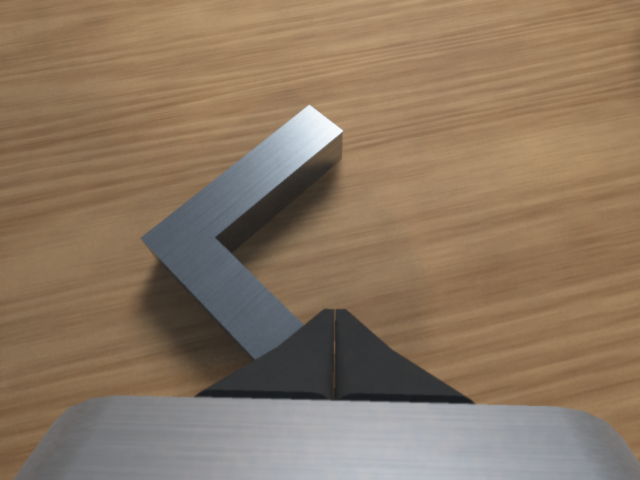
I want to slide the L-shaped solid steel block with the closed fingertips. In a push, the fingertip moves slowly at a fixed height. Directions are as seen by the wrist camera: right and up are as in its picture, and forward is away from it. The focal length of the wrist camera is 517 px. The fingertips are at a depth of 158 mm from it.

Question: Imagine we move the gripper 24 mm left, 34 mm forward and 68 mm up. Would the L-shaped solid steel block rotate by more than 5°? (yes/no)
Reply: yes

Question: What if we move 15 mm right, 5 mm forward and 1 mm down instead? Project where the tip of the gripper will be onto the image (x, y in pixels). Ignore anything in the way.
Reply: (383, 316)

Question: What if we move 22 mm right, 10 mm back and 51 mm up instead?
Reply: (412, 141)

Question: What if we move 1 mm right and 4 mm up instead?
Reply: (338, 301)

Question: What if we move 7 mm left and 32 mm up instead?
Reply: (311, 211)
